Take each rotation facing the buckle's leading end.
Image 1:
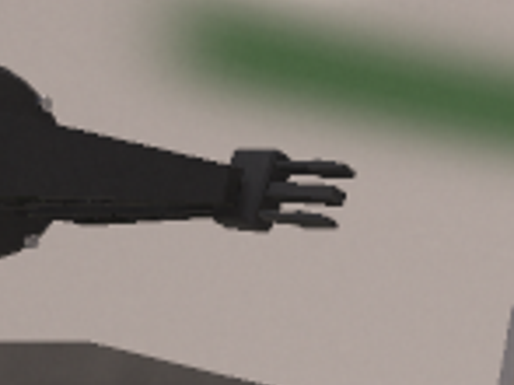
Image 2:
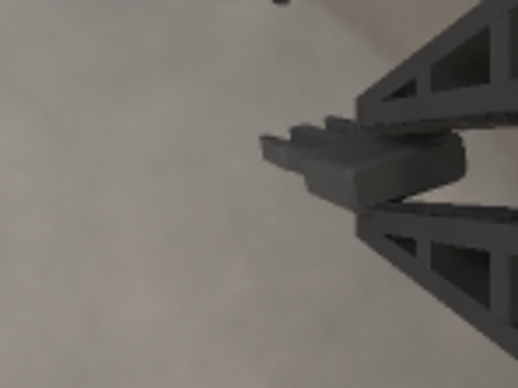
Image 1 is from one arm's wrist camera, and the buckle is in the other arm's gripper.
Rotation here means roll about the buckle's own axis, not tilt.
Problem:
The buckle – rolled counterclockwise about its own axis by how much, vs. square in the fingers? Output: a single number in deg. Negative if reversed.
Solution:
-16
